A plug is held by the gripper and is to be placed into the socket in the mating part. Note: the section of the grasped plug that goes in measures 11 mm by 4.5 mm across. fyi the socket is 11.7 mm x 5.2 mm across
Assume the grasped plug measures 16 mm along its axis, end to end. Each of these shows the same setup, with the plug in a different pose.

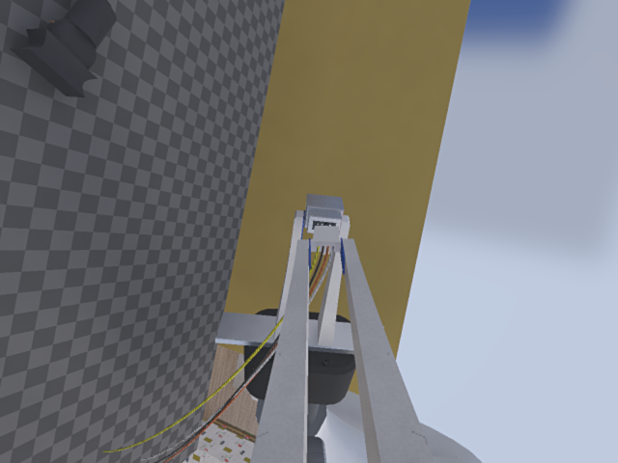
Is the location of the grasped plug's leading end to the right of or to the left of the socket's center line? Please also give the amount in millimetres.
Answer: right, 1.2 mm
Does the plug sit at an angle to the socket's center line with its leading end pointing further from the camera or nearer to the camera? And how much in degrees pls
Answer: further, 4°
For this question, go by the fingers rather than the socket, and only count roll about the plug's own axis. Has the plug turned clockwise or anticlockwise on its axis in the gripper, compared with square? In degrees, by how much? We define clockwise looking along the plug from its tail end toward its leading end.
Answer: 0°
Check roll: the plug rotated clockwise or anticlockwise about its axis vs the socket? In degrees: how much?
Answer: anticlockwise, 8°

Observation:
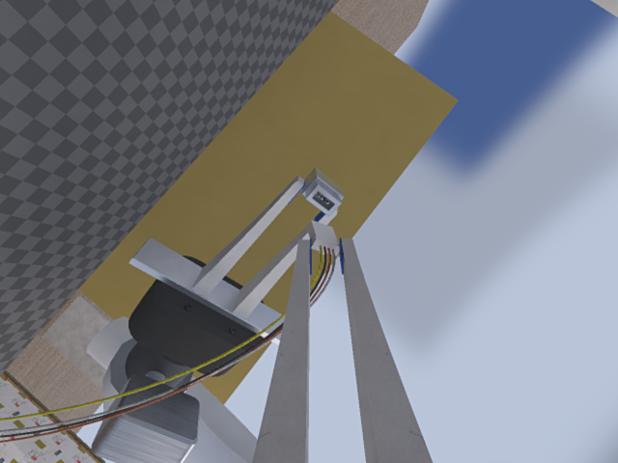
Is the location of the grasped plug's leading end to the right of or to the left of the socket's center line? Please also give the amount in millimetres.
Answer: left, 3.6 mm
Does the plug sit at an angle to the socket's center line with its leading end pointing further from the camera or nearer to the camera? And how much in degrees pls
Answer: nearer, 8°
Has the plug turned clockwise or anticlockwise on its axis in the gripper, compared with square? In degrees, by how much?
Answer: clockwise, 28°
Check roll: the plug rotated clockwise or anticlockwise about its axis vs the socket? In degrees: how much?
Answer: anticlockwise, 14°

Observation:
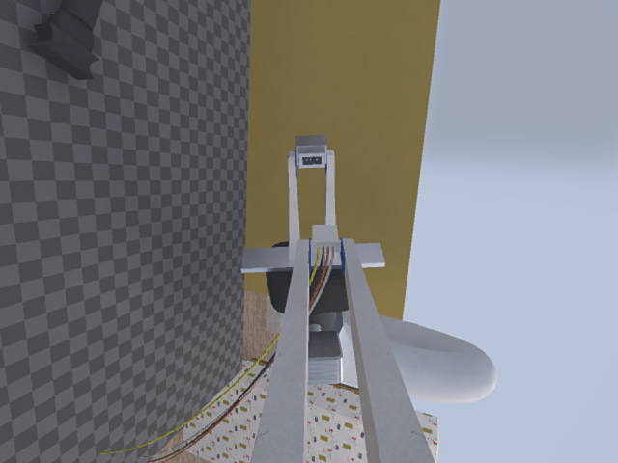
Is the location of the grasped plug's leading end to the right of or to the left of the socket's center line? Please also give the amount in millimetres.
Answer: right, 2.7 mm
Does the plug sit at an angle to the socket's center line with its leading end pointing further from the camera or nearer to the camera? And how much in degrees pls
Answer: further, 9°
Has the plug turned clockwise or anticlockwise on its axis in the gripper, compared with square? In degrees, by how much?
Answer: 0°
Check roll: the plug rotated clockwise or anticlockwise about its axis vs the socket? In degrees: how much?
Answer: 0°

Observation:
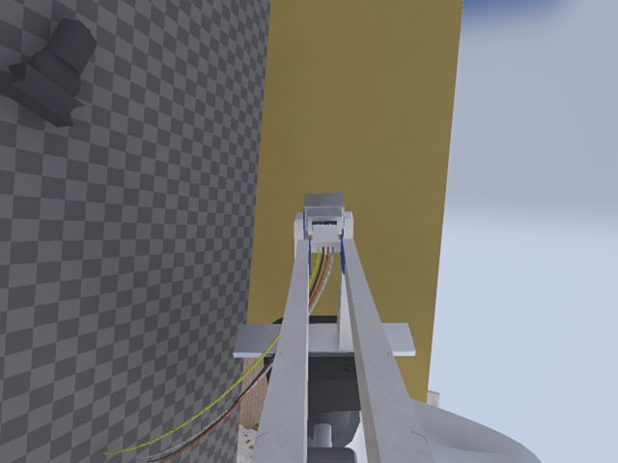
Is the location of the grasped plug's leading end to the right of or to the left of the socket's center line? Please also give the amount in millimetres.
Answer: 0.0 mm
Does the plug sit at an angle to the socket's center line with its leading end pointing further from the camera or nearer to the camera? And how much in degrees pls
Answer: 0°
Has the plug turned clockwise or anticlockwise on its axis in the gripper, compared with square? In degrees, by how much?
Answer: 0°
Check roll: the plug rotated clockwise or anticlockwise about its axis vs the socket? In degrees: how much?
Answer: 0°

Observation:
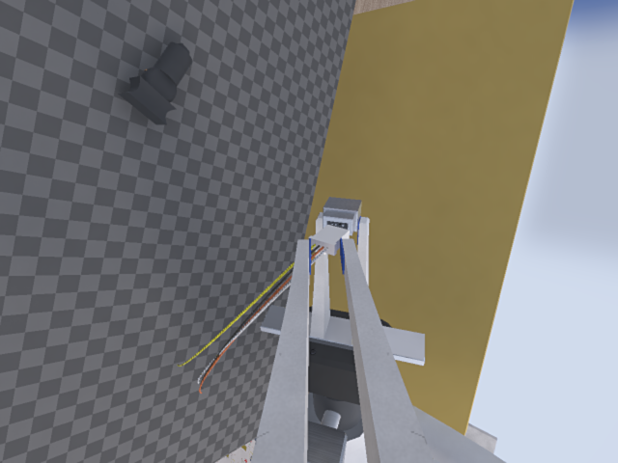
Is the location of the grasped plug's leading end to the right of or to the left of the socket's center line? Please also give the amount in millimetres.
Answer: right, 1.6 mm
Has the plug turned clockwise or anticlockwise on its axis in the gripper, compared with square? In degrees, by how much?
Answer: clockwise, 1°
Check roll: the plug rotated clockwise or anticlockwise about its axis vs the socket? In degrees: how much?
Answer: anticlockwise, 1°
